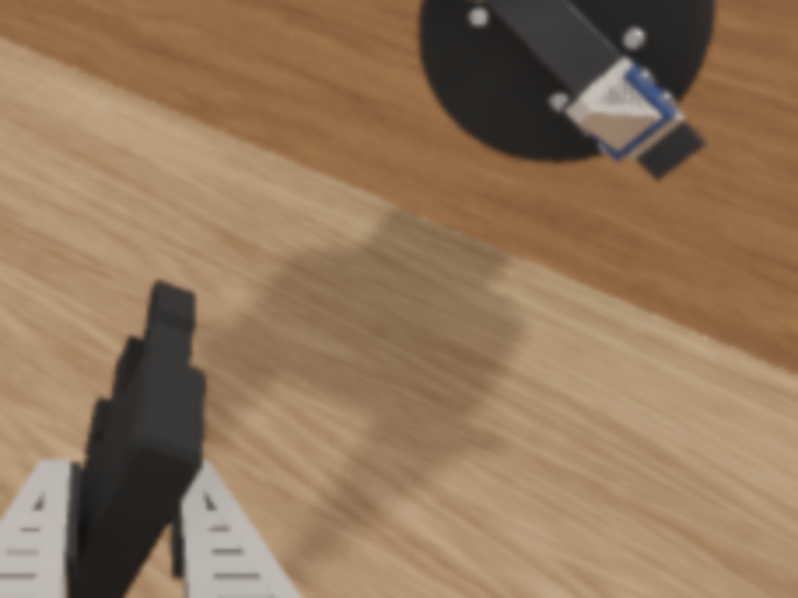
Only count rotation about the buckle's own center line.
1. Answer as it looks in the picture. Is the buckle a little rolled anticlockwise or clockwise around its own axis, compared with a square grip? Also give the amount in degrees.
clockwise, 21°
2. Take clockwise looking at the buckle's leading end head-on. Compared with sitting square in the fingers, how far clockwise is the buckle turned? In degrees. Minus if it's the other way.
-21
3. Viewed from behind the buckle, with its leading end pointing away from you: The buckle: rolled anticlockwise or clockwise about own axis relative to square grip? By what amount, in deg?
clockwise, 21°
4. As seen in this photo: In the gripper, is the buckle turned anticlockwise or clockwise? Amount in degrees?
clockwise, 21°
